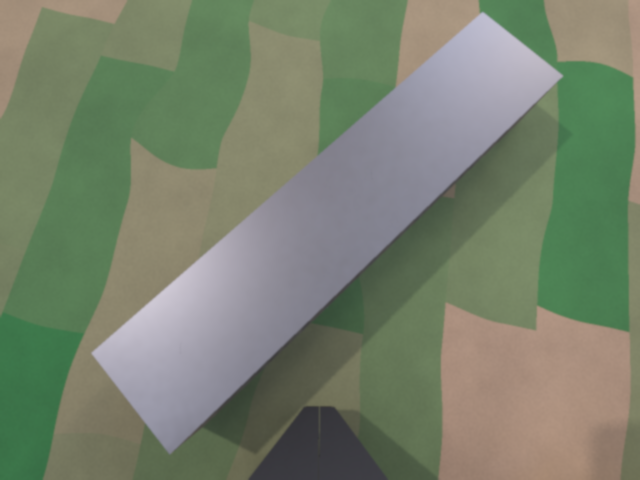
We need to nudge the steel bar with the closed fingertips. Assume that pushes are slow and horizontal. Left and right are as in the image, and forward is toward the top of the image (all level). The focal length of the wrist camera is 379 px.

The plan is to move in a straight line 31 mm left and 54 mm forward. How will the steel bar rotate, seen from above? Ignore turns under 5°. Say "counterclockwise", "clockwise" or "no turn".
clockwise

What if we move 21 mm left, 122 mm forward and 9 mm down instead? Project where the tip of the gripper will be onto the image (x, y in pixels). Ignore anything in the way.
[270, 88]

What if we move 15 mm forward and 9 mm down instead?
[319, 357]

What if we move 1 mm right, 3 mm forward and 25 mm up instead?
[321, 415]

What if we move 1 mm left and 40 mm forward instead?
[316, 283]
